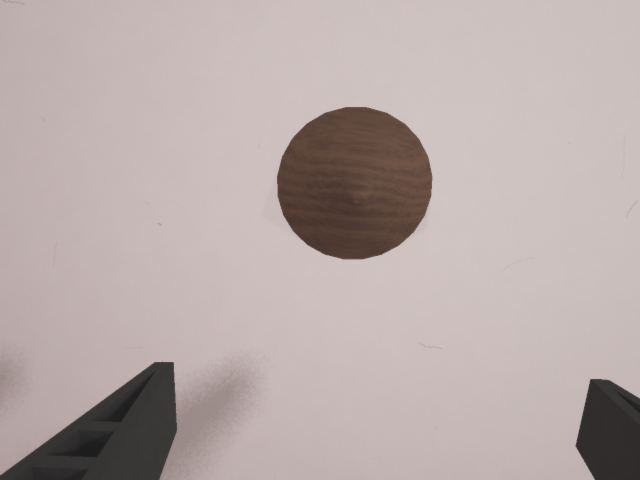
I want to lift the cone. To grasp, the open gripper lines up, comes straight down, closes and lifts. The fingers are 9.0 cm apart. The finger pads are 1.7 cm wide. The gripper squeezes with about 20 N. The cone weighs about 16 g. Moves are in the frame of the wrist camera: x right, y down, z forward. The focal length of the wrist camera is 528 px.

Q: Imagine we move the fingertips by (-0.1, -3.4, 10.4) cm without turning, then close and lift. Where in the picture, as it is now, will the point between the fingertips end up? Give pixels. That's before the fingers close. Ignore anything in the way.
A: (348, 246)

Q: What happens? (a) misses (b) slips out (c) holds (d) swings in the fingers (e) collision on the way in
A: b
